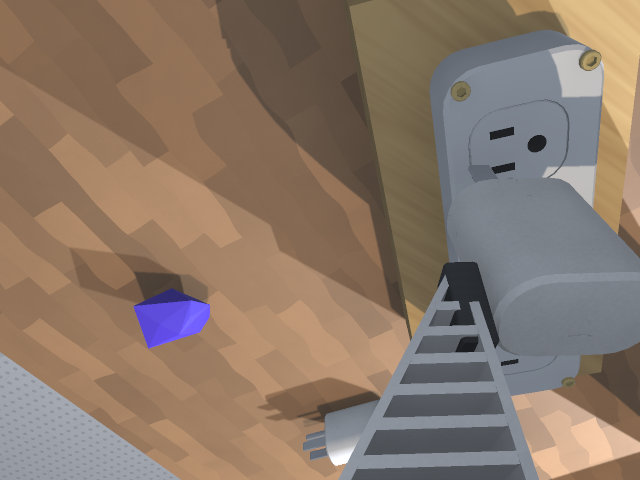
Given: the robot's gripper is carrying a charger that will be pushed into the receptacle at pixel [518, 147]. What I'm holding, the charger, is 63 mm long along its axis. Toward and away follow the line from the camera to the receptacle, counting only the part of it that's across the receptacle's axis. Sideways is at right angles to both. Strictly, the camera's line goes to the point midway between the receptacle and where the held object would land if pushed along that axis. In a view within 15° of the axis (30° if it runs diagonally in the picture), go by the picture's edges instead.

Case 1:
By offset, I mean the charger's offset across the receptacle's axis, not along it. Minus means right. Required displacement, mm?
-13 mm
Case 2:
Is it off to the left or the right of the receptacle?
left
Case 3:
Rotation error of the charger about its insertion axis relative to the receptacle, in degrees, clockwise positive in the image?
+12
